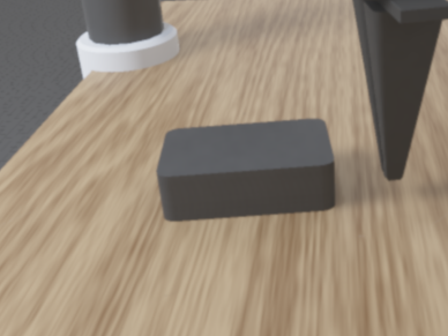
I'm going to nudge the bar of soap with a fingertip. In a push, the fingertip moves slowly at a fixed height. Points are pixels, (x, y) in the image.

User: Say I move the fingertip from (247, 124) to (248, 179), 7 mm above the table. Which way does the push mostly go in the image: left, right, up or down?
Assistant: down

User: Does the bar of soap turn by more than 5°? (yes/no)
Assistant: no
